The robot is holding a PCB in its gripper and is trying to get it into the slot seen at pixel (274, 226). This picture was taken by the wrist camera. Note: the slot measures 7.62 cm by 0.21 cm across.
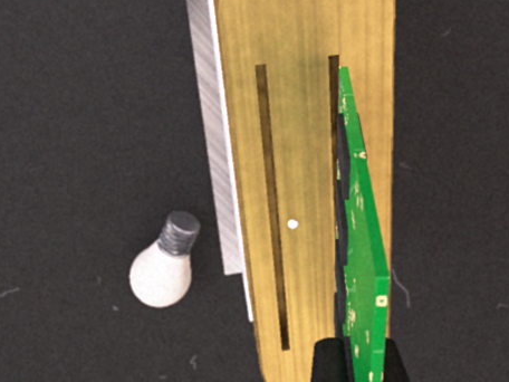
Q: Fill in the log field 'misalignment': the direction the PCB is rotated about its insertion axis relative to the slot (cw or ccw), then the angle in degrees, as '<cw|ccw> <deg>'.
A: cw 2

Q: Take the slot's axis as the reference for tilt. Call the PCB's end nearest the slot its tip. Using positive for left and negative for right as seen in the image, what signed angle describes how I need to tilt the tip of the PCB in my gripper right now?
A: 9°

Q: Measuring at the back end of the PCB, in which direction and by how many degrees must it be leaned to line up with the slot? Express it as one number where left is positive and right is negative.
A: -9°
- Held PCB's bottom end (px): (339, 228)
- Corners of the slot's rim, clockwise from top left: (255, 70), (266, 69), (290, 346), (281, 347)
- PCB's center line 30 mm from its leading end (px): (353, 341)
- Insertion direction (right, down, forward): [-0.15, -0.48, 0.86]
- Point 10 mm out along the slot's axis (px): (282, 257)
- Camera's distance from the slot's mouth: 14.9 cm
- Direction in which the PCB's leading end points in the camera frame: [-0.01, -0.50, 0.86]
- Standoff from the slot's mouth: 4.2 mm
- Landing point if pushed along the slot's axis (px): (335, 216)
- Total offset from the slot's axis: 13.2 mm
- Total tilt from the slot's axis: 9 degrees
